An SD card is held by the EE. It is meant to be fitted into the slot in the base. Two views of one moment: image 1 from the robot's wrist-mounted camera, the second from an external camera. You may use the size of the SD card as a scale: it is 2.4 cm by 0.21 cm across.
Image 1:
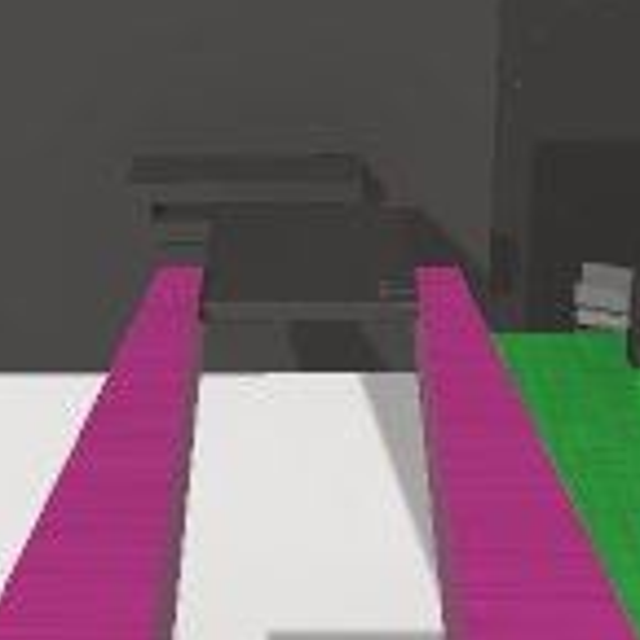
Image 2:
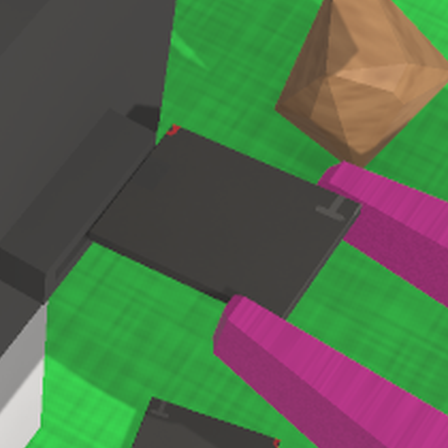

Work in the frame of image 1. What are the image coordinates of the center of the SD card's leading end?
(306, 208)
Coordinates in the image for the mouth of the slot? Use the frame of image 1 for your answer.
(245, 212)
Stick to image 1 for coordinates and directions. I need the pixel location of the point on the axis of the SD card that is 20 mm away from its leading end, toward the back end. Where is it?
(308, 268)
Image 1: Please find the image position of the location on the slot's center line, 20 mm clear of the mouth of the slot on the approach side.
(239, 291)
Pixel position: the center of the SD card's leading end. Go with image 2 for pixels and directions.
(131, 180)
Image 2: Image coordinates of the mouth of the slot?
(100, 218)
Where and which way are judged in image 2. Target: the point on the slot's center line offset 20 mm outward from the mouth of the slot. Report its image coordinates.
(216, 282)
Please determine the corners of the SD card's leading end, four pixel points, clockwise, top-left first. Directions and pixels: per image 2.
(172, 123), (172, 132), (89, 240), (88, 231)
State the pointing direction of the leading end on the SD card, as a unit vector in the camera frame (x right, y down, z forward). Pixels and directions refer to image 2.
[-0.82, -0.43, 0.37]
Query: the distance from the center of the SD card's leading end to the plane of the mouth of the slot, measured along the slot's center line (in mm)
0
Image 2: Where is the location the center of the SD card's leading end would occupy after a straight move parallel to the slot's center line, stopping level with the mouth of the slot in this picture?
(129, 179)
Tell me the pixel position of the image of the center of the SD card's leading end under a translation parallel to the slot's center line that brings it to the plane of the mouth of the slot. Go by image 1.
(306, 207)
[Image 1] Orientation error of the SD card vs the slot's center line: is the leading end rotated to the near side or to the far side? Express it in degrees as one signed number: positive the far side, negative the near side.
7
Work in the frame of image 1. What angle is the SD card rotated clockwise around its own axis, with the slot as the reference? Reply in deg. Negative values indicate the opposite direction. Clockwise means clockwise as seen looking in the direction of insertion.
0
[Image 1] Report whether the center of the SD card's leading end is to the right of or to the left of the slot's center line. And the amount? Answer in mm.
8 mm right
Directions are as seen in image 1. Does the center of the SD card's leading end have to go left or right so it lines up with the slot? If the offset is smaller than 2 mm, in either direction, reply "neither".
Left
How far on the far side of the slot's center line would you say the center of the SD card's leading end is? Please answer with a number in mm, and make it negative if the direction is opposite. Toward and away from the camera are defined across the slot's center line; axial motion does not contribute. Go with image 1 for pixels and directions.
-1
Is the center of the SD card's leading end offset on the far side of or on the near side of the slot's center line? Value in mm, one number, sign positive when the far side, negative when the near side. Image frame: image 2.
4
